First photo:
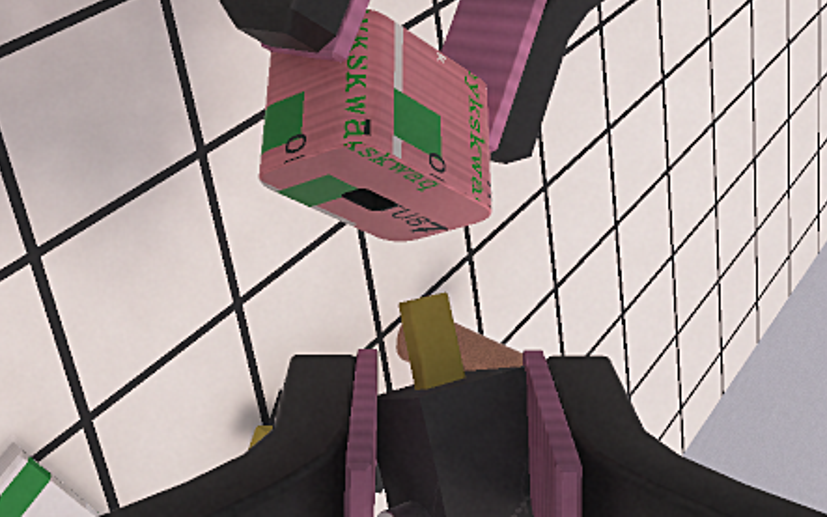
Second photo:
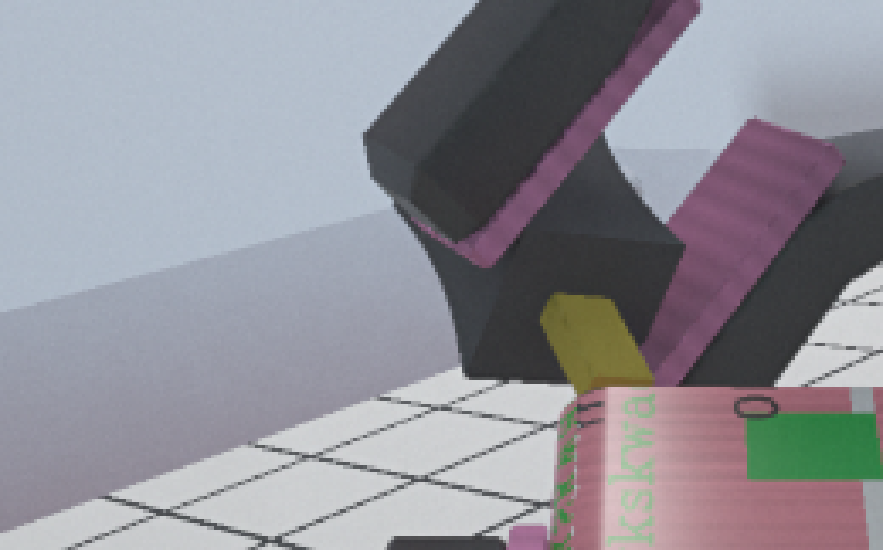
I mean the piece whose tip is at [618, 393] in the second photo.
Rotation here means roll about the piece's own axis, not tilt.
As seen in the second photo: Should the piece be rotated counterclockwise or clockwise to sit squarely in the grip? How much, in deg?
Clockwise, 30 degrees

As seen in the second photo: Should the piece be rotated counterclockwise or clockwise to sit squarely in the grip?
Clockwise
